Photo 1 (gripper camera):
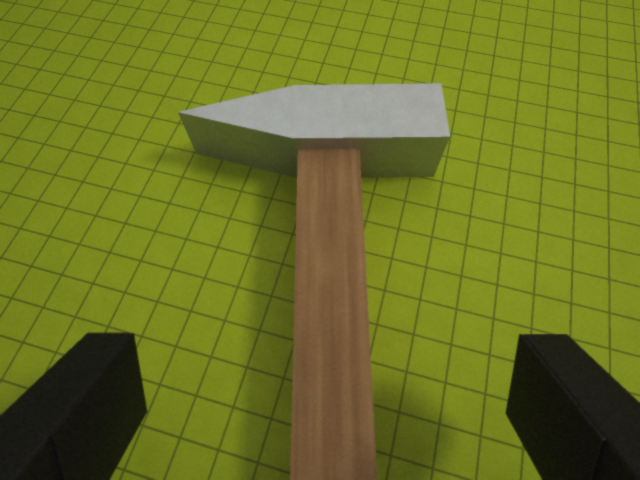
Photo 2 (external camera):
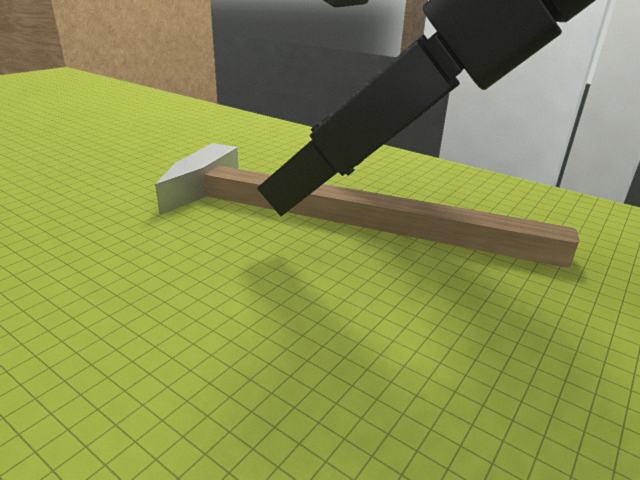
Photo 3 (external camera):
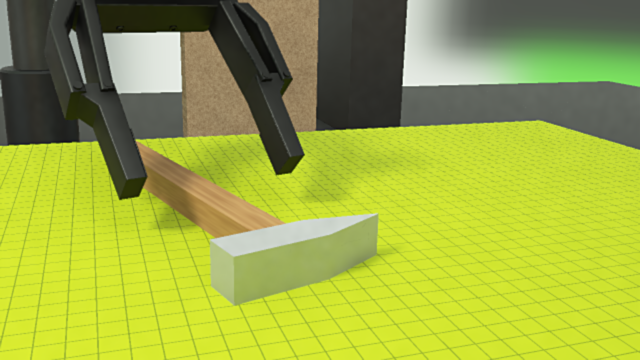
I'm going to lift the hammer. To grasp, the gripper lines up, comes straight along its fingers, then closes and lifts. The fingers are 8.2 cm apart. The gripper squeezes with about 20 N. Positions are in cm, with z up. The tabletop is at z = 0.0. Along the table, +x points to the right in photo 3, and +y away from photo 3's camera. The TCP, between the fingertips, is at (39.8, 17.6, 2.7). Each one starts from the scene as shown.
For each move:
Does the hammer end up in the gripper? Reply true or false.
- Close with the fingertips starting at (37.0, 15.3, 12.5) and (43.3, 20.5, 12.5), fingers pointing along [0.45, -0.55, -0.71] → false
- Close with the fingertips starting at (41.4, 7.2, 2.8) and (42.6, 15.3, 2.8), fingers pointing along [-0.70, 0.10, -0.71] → false
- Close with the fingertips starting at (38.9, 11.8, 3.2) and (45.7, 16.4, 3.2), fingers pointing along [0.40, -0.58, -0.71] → false
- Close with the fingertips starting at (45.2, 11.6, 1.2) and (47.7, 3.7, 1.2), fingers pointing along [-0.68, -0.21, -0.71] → false
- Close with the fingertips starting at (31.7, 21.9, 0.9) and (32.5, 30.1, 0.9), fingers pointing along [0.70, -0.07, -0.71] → false
